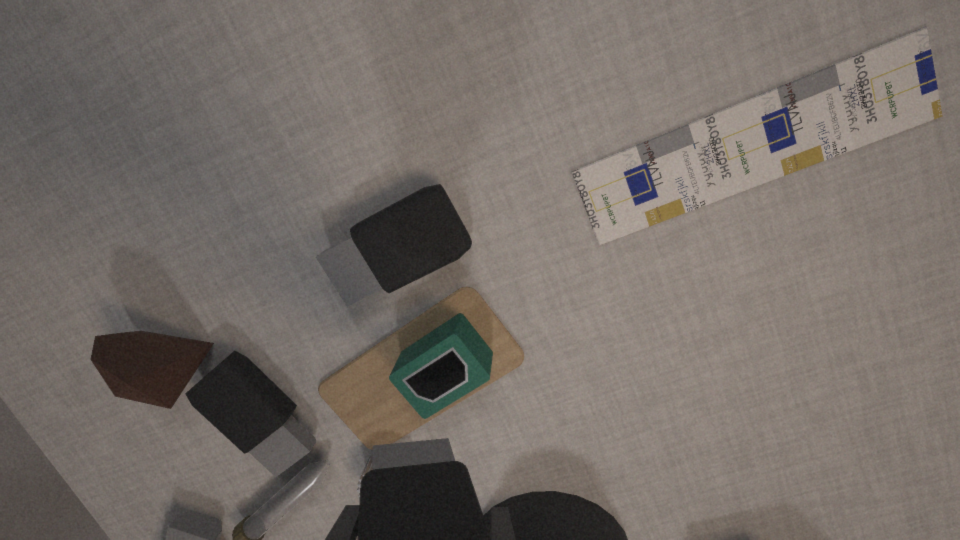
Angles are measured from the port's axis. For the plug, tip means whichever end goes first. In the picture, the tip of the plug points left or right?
left

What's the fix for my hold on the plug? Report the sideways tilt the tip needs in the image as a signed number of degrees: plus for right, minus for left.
11.9°

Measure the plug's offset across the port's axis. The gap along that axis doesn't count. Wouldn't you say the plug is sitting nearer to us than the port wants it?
No

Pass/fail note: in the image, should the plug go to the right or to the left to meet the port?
To the right

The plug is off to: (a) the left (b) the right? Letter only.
a

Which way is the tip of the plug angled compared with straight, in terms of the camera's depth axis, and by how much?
Away from the camera, 14.9°

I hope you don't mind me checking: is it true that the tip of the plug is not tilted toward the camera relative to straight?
Yes

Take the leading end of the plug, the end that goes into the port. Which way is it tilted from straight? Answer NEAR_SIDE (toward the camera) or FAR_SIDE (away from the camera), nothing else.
FAR_SIDE

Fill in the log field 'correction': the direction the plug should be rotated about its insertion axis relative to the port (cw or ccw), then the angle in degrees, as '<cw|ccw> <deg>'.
ccw 36.5
